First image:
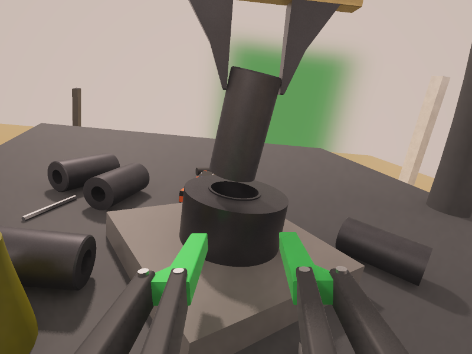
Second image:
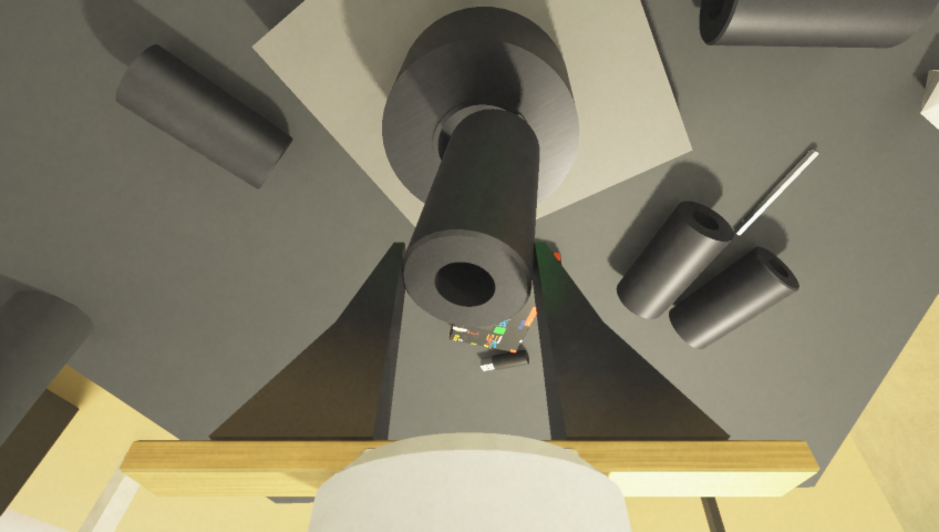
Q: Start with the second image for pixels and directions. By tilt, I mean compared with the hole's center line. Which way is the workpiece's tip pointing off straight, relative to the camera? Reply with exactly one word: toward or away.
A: away
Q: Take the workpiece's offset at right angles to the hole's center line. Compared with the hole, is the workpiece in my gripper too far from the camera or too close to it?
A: It's too close to the camera.
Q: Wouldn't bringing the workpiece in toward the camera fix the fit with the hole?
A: No
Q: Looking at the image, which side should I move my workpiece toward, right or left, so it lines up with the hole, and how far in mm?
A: Left, 4.5 mm
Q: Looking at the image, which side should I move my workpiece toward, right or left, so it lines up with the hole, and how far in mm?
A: Left, 4.5 mm
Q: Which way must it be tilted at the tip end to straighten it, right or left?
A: left
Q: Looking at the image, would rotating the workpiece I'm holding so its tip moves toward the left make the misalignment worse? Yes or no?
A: No
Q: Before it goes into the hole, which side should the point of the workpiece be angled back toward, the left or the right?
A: It should be angled back toward the left.
